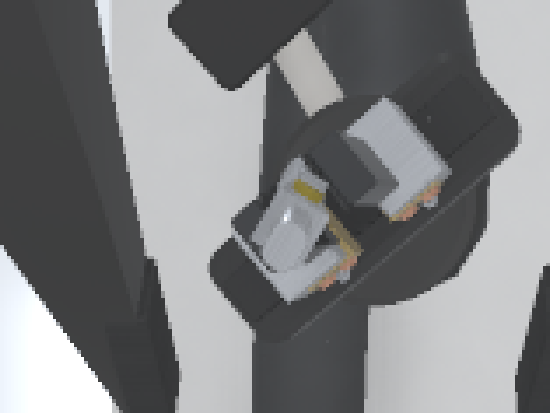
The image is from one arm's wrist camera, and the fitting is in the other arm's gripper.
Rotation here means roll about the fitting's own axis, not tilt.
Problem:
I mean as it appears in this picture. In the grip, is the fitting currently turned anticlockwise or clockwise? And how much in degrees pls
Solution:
18 degrees anticlockwise

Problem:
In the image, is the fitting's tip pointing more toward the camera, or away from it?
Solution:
toward

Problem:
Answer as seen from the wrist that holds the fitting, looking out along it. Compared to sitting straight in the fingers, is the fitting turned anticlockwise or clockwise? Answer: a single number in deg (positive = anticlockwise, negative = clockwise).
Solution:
-18
